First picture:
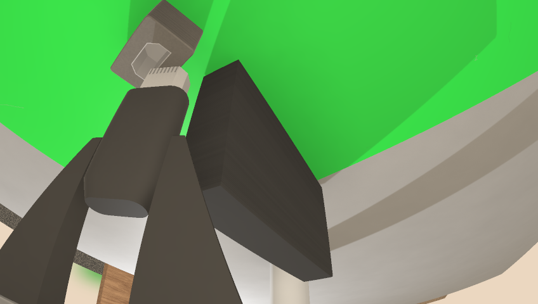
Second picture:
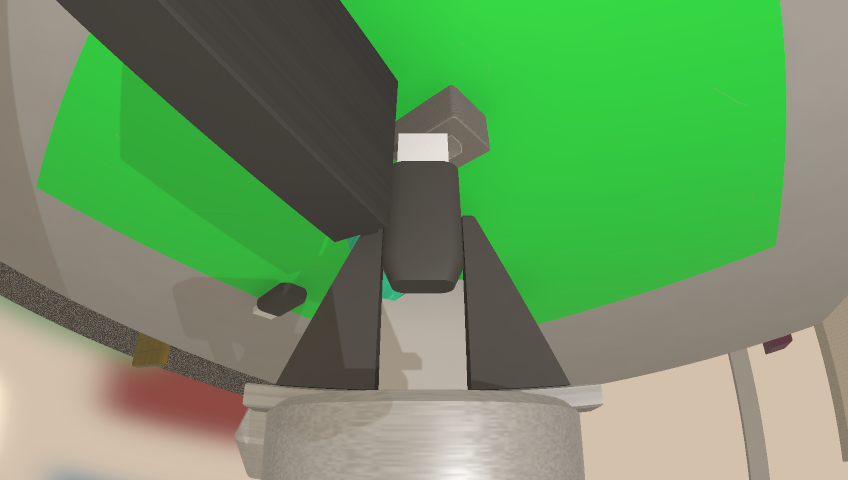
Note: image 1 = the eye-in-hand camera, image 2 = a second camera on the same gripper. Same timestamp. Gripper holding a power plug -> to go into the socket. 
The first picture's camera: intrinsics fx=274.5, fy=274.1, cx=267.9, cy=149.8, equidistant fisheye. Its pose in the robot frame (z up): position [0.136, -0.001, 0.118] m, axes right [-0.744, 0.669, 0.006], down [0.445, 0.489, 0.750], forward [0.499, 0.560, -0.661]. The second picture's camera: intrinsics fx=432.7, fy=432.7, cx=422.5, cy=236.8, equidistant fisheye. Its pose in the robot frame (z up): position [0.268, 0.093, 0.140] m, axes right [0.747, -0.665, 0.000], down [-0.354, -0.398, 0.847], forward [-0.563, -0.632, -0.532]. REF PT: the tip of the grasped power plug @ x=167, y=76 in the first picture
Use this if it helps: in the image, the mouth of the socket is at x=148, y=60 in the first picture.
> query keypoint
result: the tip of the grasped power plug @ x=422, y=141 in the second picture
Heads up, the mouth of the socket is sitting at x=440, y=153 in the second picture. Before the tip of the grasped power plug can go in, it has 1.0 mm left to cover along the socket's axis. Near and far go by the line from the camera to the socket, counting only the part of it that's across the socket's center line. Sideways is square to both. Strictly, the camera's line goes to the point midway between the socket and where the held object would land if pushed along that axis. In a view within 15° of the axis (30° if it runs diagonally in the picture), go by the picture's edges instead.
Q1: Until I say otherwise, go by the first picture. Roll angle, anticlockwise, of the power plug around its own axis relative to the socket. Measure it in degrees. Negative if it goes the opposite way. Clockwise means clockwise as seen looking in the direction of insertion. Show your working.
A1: Across its tip, its midline runs from x=147, y=78 to x=188, y=75
Matched to the socket, that would run from x=156, y=89 to x=180, y=62
So it's rolled about 42° clockwise
So: -42
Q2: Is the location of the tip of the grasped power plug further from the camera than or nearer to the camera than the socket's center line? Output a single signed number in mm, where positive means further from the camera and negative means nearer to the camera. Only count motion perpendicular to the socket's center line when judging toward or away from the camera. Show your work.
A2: The first picture: tip at x=167, y=76, socket at x=148, y=60
The second picture: tip at x=422, y=141, socket at x=440, y=153
Let g be the gap along the axis, d the offset away from the first picture's camera, and s the offset to the right in the first picture
s ≈ 9.2 mm
In the first picture it looks 1.1 mm out along the axis: 0.6 g + 0.8 d - 0.06 s = 1.1
In the second picture it looks -4.2 mm out along the axis: 0.73 g - 0.51 d - 0.46 s = -4.2
Solving: g = 1.0 mm, d = 1.3 mm
So: 1.3
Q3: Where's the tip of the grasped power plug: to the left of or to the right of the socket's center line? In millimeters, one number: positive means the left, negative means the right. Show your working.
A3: Tip at x=167, y=76, socket at x=148, y=60
Gap along the axis ≈ 1.0 mm
Pushed straight in, it lands at x=168, y=74
Its miss has a component of 24.2 px to the right
Scale that way ≈ 2.64 px/mm
Offset = 24.2 / 2.64 = 9.2 mm
So: -9.2
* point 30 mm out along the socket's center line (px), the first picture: x=116, y=115
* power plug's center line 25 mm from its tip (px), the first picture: x=146, y=122
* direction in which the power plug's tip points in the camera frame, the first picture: [-0.01, -0.75, 0.66]
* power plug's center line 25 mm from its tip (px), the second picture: x=422, y=199
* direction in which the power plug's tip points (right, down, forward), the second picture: [0.00, -0.85, 0.53]
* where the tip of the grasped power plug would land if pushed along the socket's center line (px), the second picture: x=422, y=139
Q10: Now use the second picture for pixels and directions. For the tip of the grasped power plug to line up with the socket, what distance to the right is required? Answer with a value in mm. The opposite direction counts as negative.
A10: 6.1
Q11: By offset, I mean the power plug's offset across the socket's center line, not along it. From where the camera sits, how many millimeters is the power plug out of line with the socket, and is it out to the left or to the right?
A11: 6.1 mm, to the left
